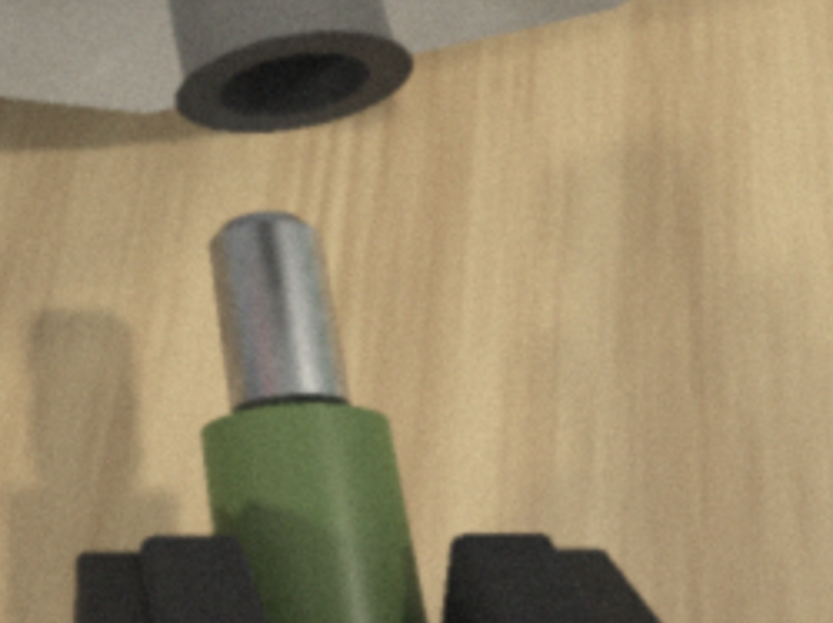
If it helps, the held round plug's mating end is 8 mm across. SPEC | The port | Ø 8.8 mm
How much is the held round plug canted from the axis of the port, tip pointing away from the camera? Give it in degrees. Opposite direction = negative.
2
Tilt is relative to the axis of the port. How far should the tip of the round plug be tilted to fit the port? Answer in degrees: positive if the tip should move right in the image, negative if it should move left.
-3°
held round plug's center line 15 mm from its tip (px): [296, 444]
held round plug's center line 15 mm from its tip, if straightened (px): [309, 444]
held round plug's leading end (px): [262, 225]
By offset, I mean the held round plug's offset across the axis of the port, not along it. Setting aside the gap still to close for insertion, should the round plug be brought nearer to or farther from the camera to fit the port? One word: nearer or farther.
nearer
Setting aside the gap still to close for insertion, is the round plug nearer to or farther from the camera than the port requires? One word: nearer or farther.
farther
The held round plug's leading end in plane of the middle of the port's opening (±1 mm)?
yes
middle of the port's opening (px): [292, 85]
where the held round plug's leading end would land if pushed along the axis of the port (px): [261, 221]
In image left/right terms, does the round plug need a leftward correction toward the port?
No
